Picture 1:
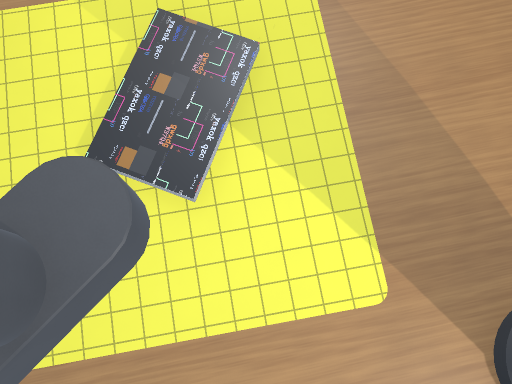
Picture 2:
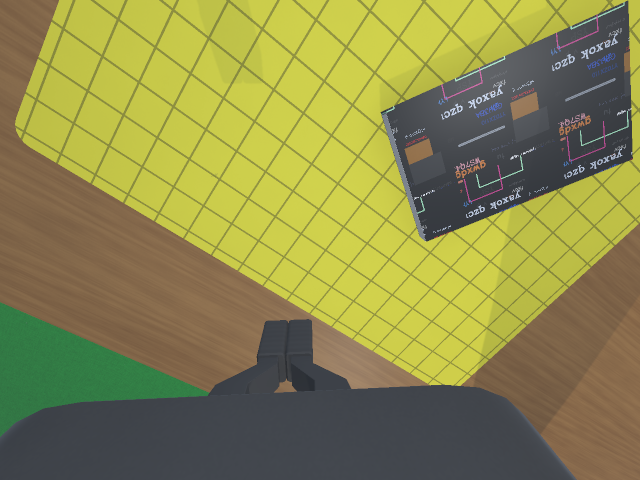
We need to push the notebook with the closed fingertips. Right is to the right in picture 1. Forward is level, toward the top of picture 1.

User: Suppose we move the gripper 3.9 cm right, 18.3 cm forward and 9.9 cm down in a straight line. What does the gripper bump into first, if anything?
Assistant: The notebook
